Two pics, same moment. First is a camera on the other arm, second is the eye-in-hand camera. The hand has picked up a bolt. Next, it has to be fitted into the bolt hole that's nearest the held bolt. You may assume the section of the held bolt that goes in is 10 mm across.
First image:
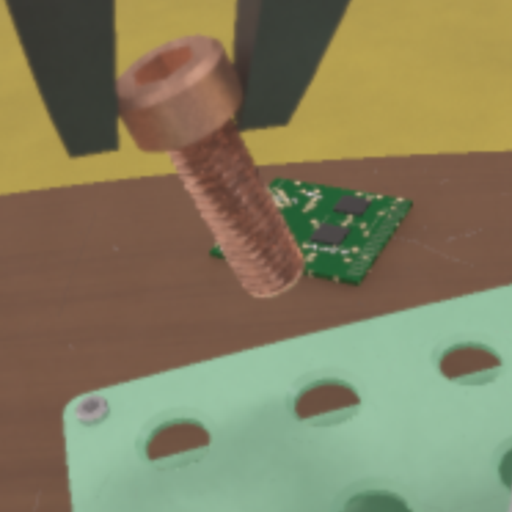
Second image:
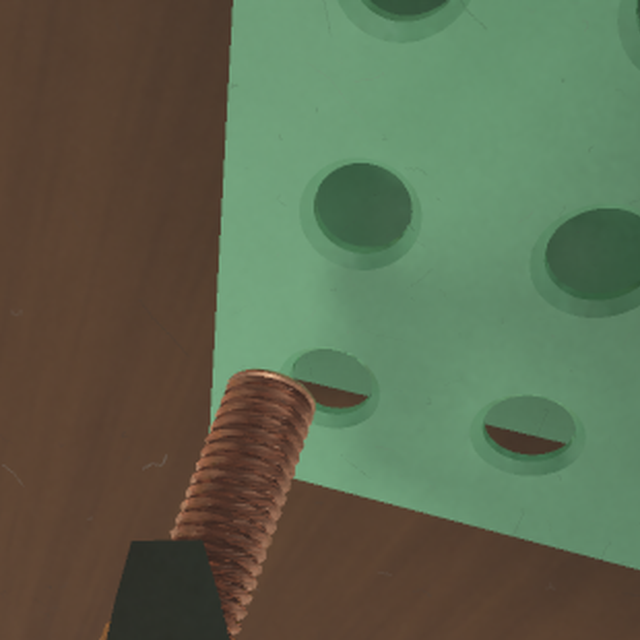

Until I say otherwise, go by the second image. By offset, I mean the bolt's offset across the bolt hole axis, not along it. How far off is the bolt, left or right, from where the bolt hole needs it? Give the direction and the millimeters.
0.7 mm left

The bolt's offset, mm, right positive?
-0.7 mm

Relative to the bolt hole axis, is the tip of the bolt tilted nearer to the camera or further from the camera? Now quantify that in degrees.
16 deg nearer

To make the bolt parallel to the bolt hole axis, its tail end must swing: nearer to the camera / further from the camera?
nearer

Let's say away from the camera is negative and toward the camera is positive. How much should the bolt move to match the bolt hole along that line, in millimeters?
+5.4 mm

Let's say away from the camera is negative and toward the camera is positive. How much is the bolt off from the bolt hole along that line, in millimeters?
-5.4 mm
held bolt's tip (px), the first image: (275, 275)
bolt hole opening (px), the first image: (326, 396)
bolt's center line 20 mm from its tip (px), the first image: (219, 172)
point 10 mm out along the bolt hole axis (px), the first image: (320, 352)
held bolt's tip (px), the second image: (272, 394)
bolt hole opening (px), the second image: (359, 216)
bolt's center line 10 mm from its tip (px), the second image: (242, 476)
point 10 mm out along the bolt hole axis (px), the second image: (335, 269)
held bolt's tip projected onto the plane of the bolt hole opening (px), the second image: (336, 252)
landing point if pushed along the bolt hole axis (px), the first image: (294, 396)
